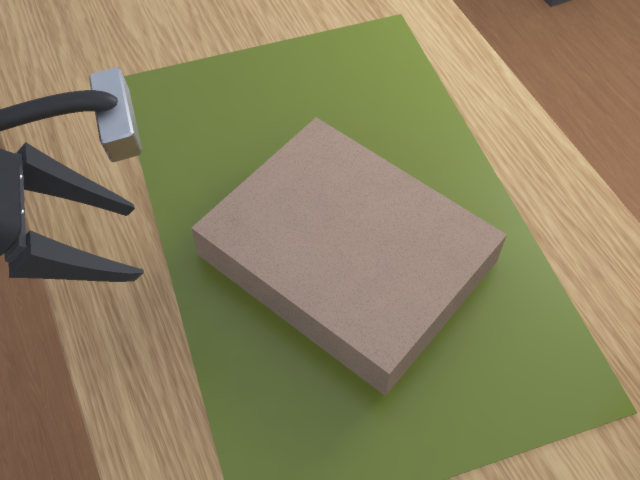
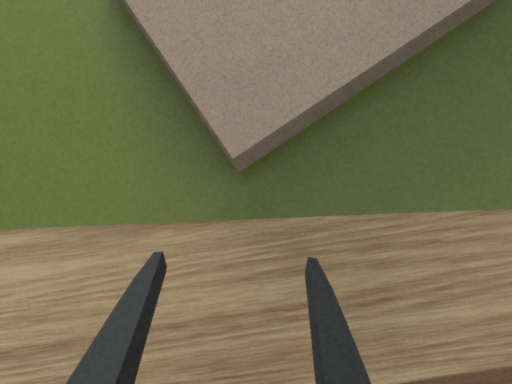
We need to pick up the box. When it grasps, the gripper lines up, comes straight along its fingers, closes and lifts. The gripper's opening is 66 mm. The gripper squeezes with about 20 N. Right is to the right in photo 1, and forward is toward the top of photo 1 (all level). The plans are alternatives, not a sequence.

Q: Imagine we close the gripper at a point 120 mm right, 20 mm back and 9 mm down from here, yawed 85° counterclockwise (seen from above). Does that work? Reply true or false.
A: false

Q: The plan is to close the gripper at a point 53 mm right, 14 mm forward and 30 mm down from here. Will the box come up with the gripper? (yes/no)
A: no

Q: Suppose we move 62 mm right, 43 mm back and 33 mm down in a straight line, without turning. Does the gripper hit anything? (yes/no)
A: no

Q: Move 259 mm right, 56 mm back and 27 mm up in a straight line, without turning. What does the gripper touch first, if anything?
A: Nothing

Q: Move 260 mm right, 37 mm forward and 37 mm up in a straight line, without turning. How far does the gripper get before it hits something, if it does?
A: All the way
